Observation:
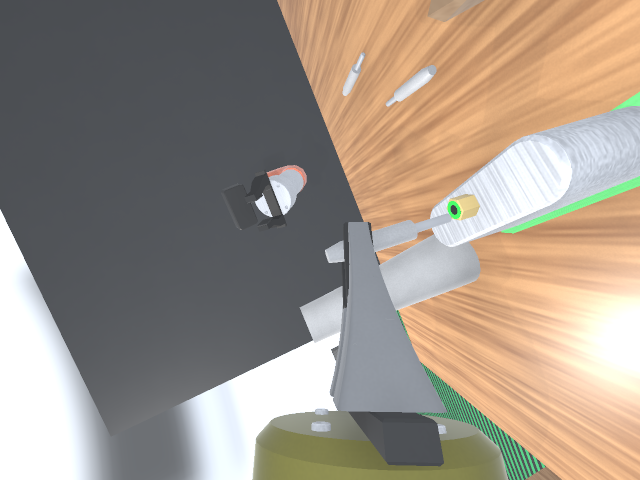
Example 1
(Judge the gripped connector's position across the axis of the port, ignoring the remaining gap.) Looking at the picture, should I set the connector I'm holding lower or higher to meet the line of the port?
higher

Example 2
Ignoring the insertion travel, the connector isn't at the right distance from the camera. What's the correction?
Move it farther from the camera.
